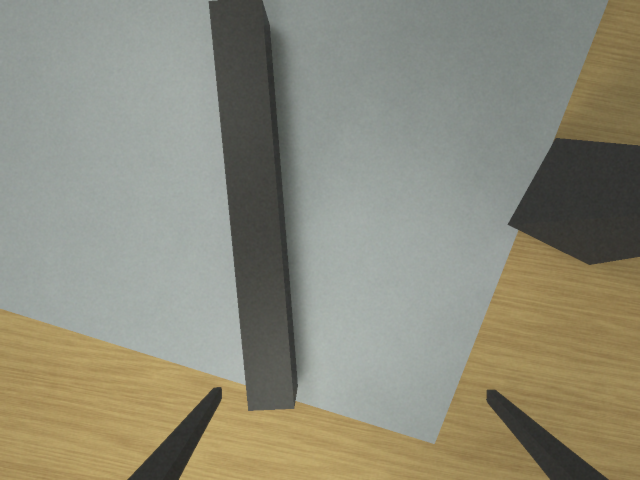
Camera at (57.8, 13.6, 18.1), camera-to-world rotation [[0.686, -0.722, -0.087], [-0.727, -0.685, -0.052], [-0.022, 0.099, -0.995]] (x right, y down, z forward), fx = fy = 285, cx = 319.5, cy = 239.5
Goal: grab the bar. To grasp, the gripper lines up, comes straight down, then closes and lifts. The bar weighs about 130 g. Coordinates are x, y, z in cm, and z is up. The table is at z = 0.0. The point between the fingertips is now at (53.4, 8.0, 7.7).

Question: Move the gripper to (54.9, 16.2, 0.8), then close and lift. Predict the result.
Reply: It's held firmly, and lifts cleanly.

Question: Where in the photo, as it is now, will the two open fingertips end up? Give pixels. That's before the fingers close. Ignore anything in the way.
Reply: (179, 216) and (347, 215)

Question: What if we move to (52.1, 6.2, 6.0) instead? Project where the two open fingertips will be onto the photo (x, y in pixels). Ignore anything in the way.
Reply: (246, 415) and (472, 417)

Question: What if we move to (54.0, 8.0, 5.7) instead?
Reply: (246, 355) and (471, 357)

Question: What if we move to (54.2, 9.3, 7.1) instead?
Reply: (216, 350) and (471, 351)

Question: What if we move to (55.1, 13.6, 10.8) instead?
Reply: (64, 285) and (455, 285)
